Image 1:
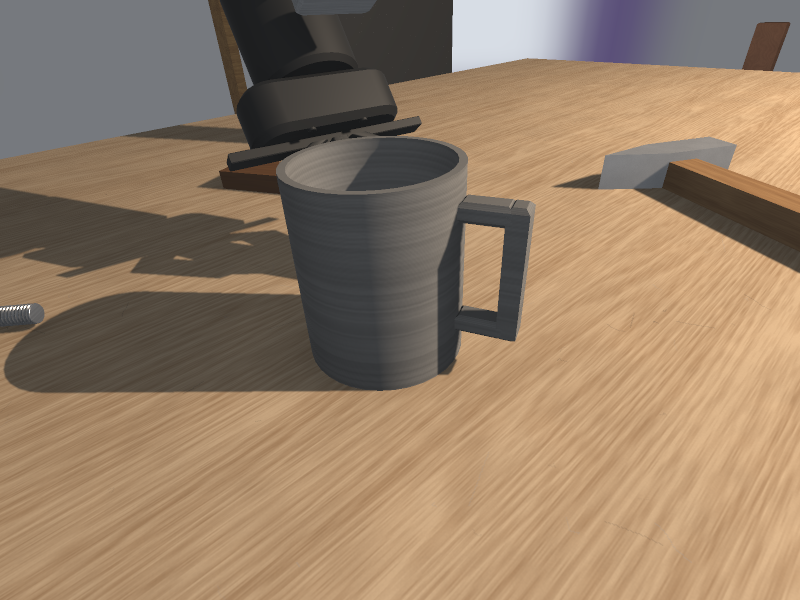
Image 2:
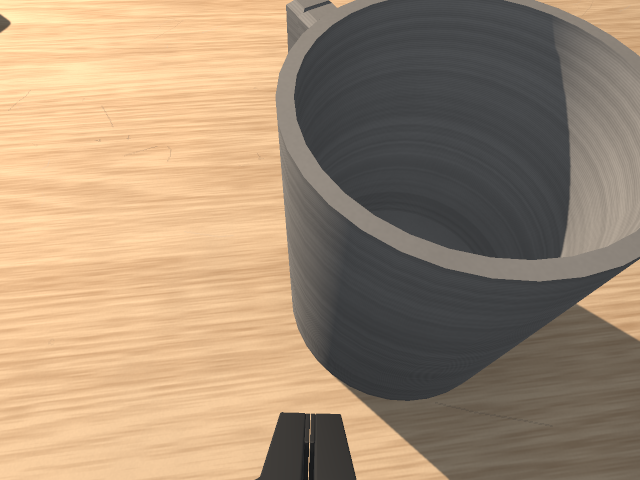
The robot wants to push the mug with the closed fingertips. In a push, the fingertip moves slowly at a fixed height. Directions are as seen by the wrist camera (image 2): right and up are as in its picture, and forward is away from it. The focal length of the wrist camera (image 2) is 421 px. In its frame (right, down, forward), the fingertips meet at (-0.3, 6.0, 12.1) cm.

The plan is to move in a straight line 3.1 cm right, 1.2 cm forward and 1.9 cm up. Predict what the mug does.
It slides, and turns counterclockwise by about 20° (seen from above).

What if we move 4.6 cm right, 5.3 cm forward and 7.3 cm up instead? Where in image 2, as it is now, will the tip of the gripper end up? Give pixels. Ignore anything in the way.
(424, 207)

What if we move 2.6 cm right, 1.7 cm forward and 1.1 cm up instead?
(390, 388)
